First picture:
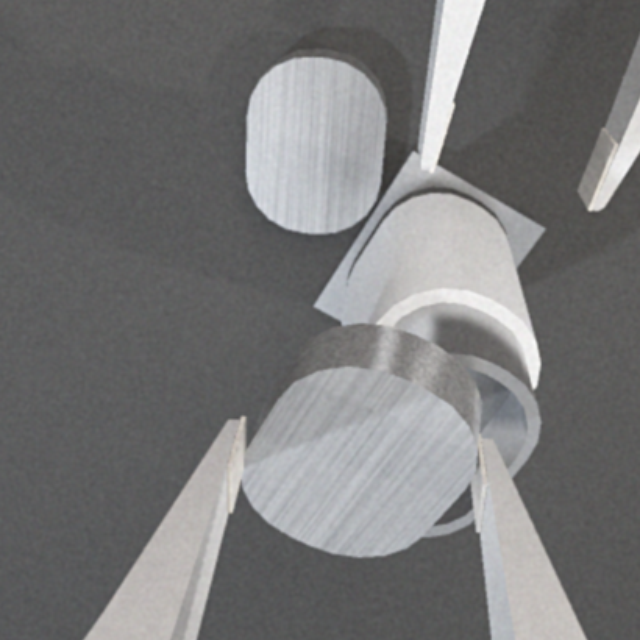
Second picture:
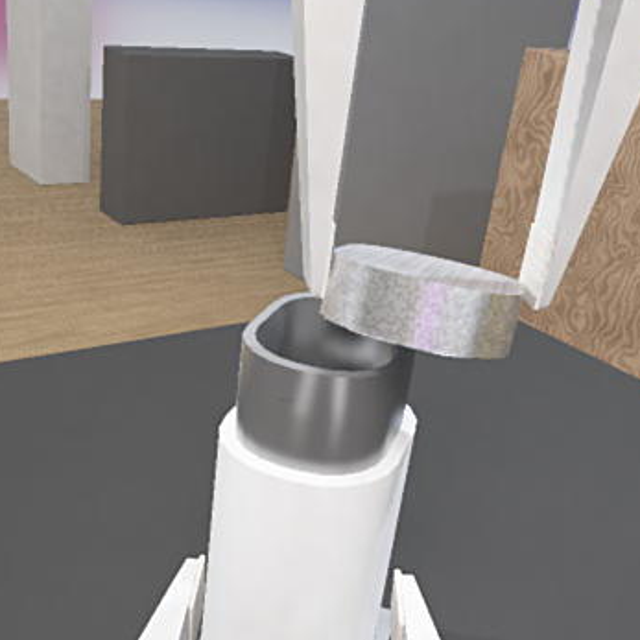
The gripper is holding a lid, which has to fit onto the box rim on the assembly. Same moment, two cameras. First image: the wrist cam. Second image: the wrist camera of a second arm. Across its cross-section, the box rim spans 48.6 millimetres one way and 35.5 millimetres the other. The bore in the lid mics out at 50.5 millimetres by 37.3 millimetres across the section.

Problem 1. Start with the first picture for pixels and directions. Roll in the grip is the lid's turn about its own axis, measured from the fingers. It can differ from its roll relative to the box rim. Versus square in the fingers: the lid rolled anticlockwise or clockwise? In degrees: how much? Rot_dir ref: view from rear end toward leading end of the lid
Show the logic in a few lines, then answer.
Across its leading end, its midline runs from (279, 380) to (449, 464)
Square in the fingers, that would run from (271, 407) to (461, 438)
So it's rolled about 23° clockwise
Answer: clockwise, 23 degrees

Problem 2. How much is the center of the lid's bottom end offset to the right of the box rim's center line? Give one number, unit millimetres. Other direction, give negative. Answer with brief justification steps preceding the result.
Leading end at (365, 422), box rim at (436, 449)
Gap along the axis ≈ 5.8 mm
Pushed straight on, it lands at (366, 406)
Its miss has a component of 70.2 px to the left
Scale that way ≈ 4.68 px/mm
Offset = 70.2 / 4.68 = 15.0 mm
Answer: -15.0

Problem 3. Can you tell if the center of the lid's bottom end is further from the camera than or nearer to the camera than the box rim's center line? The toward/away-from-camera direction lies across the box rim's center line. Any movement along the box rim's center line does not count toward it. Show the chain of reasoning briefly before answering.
The first picture: leading end at (365, 422), box rim at (436, 449)
The second picture: leading end at (417, 326), box rim at (334, 330)
Let g be the gap along the axis, d the offset away from the first picture's camera, and s the offset to the right in the first picture
s ≈ -15.0 mm
In the first picture it looks -6.0 mm out along the axis: 0.59 g + 0.81 d + 0.05 s = -6.0
In the second picture it looks 3.3 mm out along the axis: 0.93 g + 0.36 d - 0.12 s = 3.3
Solving: g = 5.7 mm, d = -10.7 mm
Answer: nearer

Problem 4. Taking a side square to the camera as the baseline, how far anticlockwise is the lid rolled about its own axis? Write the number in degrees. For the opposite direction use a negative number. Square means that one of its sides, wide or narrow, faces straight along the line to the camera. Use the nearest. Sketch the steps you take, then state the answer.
Across its leading end, its midline runs from (279, 380) to (449, 464)
Square to the camera, that would run from (272, 398) to (459, 446)
So it's rolled about 17° clockwise
Answer: -17

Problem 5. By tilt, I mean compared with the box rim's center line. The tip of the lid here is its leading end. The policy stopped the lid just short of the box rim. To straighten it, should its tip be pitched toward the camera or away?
Its tip should be pitched away from the camera.

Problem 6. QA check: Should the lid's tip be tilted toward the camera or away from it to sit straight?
The tip should be tilted 10° away from the camera.

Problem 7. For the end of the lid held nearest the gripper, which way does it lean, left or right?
left

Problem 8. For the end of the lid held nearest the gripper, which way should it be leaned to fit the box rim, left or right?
right

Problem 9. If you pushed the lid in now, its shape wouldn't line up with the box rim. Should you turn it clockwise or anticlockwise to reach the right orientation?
Turn it clockwise.

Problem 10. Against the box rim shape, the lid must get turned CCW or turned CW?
CW
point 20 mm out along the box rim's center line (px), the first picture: (440, 511)
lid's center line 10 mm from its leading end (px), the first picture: (356, 458)
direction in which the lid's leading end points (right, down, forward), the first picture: [0.18, -0.55, 0.81]
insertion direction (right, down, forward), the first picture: [0.06, -0.41, 0.91]
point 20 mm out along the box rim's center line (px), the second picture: (346, 245)
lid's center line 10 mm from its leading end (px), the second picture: (428, 281)
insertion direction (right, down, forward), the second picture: [-0.11, 0.89, 0.44]
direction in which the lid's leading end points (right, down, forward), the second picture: [-0.20, 0.95, 0.25]
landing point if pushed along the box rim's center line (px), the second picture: (412, 351)
